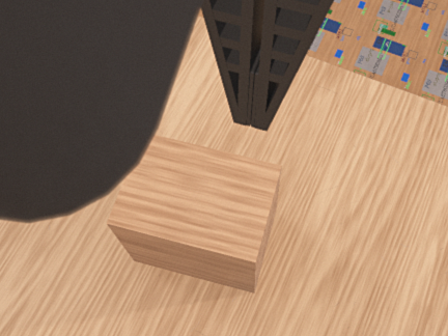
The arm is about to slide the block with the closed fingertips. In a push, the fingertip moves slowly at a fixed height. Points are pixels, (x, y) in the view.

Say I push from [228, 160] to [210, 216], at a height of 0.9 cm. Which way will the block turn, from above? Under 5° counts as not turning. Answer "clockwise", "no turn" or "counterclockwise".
no turn
